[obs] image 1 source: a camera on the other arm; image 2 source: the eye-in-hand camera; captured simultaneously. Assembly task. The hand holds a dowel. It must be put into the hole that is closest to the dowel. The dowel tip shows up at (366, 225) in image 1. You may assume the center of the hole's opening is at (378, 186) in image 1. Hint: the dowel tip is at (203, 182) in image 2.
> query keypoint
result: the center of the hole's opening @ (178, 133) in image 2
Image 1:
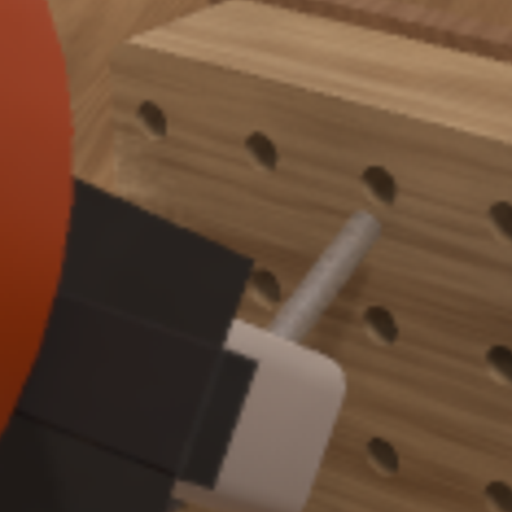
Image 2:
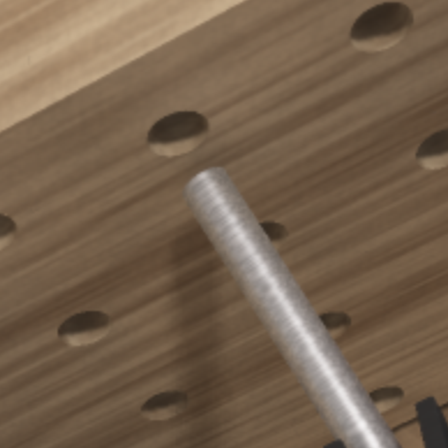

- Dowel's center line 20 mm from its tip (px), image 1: (299, 315)
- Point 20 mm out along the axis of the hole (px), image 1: (288, 233)
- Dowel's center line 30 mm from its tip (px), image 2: (363, 435)
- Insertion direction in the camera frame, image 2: [-0.27, -0.84, 0.47]
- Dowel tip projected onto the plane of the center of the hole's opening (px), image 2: (196, 162)
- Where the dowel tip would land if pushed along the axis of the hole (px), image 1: (377, 219)
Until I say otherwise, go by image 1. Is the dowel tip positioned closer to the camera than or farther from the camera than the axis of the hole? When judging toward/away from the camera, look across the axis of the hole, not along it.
Farther
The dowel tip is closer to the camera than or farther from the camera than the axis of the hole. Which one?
Farther
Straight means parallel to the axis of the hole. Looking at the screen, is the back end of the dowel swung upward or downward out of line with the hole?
downward
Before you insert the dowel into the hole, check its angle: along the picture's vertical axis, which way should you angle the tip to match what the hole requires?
Down
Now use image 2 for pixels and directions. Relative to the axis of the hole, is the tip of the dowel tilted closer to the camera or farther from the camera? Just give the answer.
Closer
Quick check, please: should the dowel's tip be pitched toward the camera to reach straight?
No
